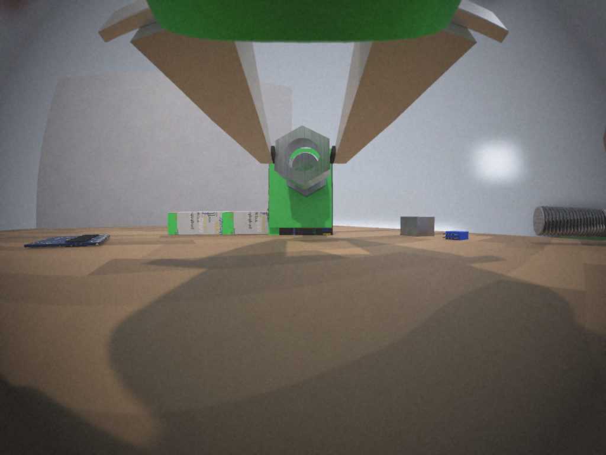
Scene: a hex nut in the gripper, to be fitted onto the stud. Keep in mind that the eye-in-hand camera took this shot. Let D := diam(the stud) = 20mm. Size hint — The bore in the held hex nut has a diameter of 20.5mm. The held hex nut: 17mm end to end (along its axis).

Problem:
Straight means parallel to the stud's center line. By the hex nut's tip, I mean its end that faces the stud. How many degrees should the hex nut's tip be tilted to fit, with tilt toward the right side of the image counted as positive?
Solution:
-4°
